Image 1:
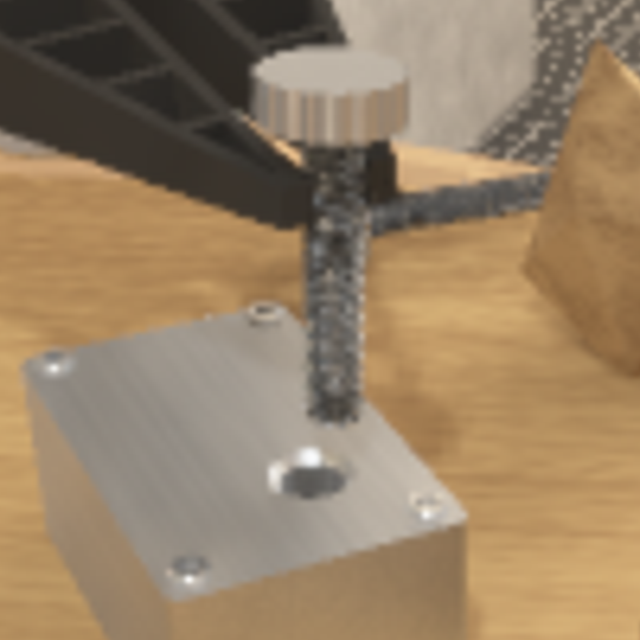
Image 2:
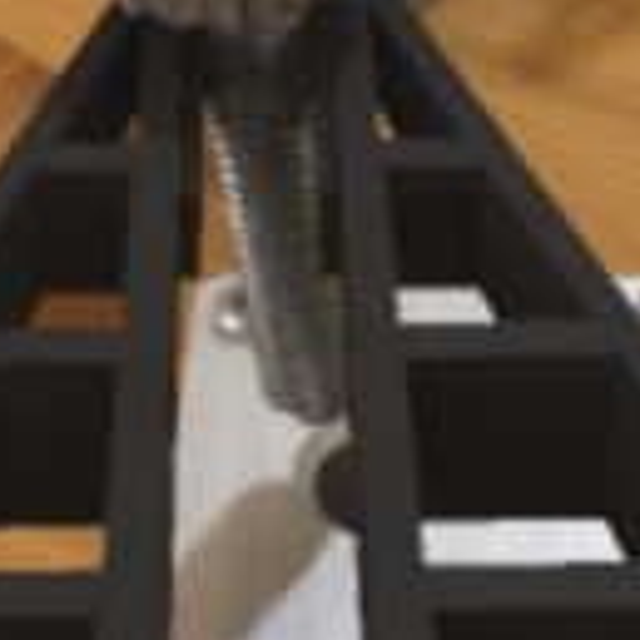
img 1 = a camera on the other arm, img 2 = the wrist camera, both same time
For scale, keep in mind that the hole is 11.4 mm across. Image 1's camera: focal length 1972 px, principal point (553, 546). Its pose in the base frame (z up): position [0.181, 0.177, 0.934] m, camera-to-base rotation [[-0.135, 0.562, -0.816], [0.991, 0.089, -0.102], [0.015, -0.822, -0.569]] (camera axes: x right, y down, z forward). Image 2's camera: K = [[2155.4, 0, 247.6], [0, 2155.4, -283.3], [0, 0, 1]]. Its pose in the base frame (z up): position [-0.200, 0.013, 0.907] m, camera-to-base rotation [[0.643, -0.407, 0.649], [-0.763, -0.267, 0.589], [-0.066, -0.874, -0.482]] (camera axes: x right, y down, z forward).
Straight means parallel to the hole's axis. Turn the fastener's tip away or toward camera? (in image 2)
toward
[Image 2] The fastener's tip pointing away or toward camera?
away
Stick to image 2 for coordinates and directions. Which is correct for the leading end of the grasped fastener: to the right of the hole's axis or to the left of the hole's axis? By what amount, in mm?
4.6 mm left
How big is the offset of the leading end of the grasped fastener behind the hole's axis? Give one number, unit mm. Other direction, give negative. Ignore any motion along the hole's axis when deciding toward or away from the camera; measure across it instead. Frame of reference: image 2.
0.6
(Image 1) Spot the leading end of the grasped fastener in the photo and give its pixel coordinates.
(334, 415)
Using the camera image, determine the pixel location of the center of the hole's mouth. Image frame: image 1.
(311, 474)
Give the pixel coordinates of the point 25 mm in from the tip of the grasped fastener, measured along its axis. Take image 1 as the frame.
(333, 277)
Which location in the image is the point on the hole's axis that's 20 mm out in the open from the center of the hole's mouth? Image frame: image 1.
(304, 371)
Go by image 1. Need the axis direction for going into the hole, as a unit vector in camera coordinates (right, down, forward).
[-0.02, 0.82, 0.57]
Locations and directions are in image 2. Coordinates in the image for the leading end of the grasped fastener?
(318, 386)
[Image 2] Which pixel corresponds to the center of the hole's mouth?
(374, 471)
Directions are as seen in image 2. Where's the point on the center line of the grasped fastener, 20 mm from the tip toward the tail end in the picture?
(289, 222)
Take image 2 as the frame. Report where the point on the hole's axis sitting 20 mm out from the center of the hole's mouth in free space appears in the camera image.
(365, 307)
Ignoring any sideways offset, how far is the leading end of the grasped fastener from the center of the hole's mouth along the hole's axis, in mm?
10.4 mm
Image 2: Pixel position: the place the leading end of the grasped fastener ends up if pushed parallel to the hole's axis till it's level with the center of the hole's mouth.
(323, 468)
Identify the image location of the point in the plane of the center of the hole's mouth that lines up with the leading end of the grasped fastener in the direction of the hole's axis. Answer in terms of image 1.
(337, 468)
